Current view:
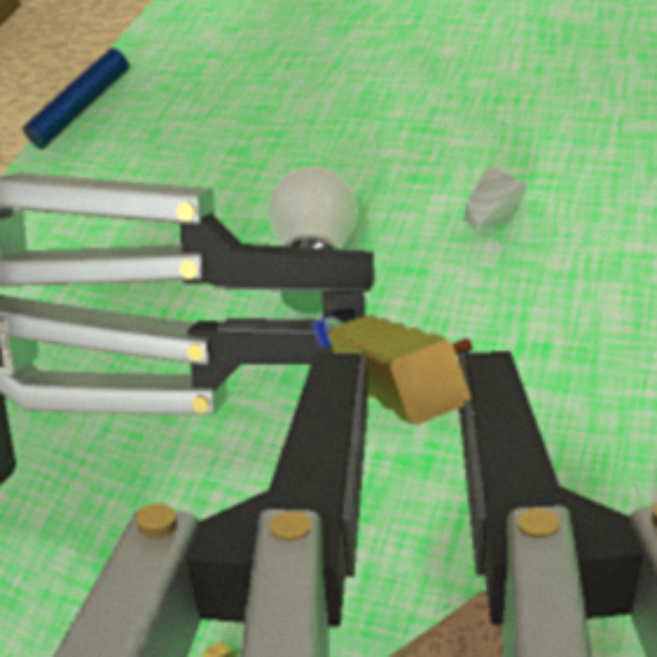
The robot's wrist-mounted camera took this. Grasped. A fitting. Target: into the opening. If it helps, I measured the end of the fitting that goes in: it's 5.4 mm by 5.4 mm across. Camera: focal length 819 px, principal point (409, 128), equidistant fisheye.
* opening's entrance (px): (345, 321)
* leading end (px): (324, 329)
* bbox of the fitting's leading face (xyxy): [310, 314, 338, 343]
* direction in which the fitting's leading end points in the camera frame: [-0.27, 0.15, 0.95]
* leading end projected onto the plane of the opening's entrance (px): (324, 326)
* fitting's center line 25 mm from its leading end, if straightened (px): (327, 364)

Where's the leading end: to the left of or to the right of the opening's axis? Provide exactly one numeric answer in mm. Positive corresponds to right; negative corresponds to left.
-5

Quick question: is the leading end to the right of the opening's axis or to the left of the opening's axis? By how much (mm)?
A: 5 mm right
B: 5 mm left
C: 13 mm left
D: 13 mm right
B

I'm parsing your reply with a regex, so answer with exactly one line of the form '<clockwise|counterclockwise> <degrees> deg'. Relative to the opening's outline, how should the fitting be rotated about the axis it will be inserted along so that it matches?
clockwise 15.5 deg

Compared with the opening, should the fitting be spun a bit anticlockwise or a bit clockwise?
clockwise

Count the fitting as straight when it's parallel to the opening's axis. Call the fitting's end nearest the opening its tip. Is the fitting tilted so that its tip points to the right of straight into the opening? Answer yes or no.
no

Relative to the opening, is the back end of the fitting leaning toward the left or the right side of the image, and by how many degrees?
Toward the right side, 10.0 degrees

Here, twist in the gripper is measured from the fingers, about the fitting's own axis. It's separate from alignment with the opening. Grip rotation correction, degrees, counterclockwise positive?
-18.5°

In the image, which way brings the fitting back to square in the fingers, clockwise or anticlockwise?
clockwise

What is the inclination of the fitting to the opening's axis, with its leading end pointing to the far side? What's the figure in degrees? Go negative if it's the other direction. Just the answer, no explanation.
11.3

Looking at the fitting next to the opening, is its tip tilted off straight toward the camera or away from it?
Its tip is tilted off away from the camera.
